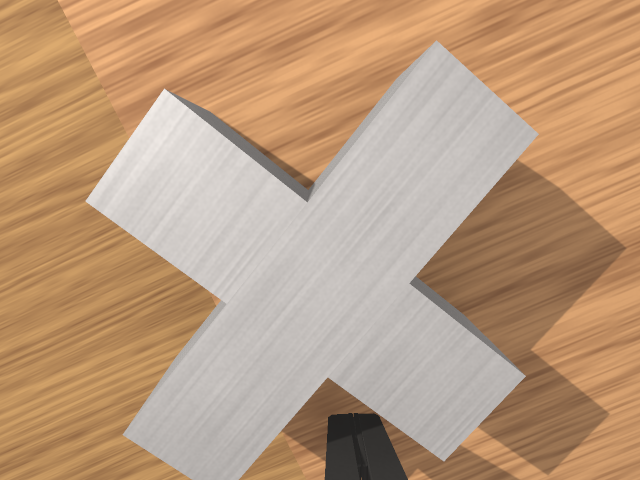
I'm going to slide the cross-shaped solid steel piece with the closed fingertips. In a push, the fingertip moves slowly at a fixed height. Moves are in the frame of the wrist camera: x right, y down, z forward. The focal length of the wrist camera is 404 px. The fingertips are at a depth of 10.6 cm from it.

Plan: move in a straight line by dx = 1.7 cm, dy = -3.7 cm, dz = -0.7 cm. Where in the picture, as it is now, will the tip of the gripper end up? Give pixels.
(422, 281)

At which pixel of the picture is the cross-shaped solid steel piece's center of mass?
(316, 270)

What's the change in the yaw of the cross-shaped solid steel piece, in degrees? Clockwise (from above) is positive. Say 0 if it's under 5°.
-33
